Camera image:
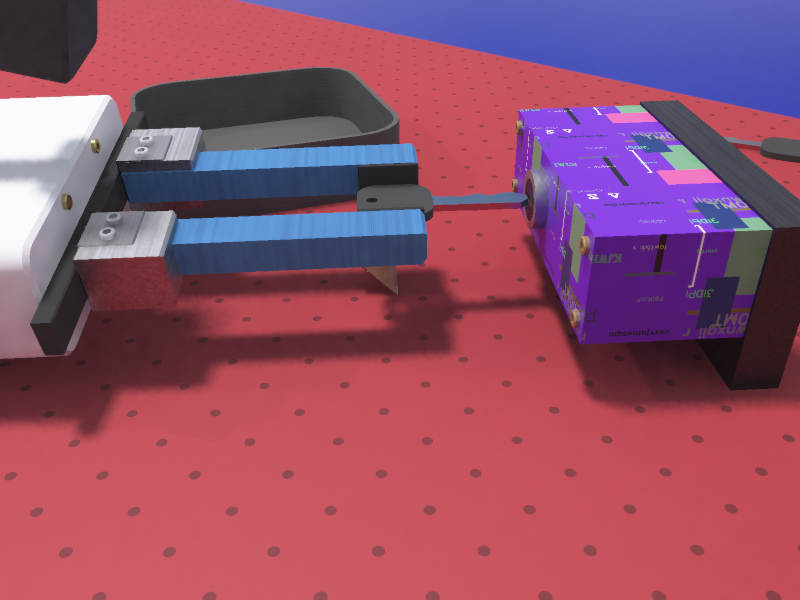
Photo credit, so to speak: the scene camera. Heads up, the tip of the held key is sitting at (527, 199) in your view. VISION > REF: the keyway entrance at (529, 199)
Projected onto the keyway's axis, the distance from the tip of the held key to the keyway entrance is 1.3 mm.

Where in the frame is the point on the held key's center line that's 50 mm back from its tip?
(382, 204)

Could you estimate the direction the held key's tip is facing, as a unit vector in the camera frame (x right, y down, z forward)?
[1.00, -0.04, 0.04]

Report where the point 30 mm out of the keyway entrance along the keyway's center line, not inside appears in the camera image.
(443, 203)

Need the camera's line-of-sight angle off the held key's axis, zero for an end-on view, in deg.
78°

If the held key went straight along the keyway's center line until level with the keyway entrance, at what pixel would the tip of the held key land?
(530, 199)

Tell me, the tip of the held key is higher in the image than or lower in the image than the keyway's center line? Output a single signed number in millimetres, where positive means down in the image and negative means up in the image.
0.0

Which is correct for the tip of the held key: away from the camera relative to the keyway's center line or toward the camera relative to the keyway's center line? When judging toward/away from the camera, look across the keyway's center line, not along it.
Toward

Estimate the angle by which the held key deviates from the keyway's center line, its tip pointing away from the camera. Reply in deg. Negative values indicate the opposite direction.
1
